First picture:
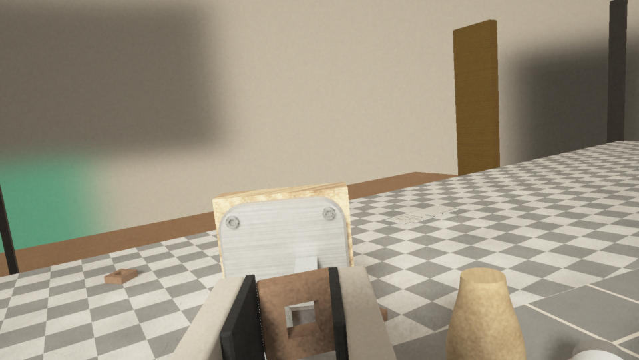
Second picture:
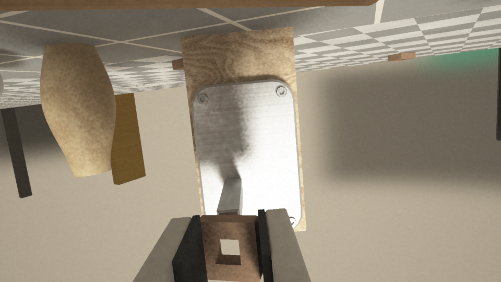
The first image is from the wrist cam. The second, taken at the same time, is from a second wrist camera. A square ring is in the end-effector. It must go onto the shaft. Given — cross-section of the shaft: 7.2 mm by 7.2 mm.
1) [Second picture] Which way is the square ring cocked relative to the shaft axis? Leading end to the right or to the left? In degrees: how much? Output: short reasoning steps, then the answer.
Leading end at (232, 242)
10 mm back along its center line: (221, 260)
If it were straight, that would be at (230, 259)
The difference has a component of 9.2 px to the left
At about 3.68 px/mm, that's 9.2 / 3.68 = 2.5 mm
Its rear end leans asin(2.5 / 10) = 14° that way, so its leading end points to the right
=> Right, 14 deg
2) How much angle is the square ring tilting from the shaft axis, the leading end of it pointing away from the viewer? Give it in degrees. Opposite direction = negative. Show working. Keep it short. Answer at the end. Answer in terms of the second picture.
Leading end at (232, 242)
10 mm back along its center line: (221, 260)
If it were straight, that would be at (230, 259)
The difference has a component of 2.2 px away from the viewer
At about 3.43 px/mm, that's 2.2 / 3.43 = 0.6 mm
Its rear end leans asin(0.6 / 10) = 3° that way, so its leading end points toward the viewer
=> -3
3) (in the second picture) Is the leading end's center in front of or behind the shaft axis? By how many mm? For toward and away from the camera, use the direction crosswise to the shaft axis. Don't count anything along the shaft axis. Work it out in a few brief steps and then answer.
The second picture: leading end at (232, 242), shaft at (228, 221)
The first picture: leading end at (298, 309), shaft at (304, 320)
Let g be the gap along the axis, d the offset away from the second picture's camera, and s the offset to the right in the second picture
s ≈ 1.9 mm
In the second picture it looks 6.1 mm out along the axis: 0.38 g + 0.92 d - 0.02 s = 6.1
In the first picture it looks -2.5 mm out along the axis: 0.46 g - 0.89 d - 0.06 s = -2.5
Solving: g = 4.3 mm, d = 4.9 mm
=> Behind, 4.9 mm
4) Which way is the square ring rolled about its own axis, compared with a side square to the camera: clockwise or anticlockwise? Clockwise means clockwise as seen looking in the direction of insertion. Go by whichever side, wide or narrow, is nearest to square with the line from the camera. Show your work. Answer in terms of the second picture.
Across its leading end, its midline runs from (204, 242) to (261, 243)
Square to the camera, that would run from (208, 226) to (257, 260)
So it's rolled about 36° anticlockwise
=> Anticlockwise
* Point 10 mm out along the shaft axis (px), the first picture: (302, 342)
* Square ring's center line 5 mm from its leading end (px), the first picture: (302, 318)
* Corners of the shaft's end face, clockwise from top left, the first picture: (291, 310), (314, 308), (317, 330), (293, 332)
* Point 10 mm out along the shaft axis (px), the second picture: (226, 235)
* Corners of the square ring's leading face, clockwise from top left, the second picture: (201, 214), (259, 214), (264, 271), (208, 268)
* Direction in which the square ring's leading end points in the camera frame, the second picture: [0.24, -0.18, 0.95]
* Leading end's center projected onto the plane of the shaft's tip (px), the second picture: (233, 236)
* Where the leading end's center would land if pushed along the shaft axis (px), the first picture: (298, 301)
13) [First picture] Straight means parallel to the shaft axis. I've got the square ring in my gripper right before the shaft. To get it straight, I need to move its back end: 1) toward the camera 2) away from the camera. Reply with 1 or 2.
2
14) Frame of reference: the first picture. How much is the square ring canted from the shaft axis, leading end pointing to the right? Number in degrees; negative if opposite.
-15
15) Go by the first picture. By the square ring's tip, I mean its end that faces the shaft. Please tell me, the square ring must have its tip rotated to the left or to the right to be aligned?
To the right.
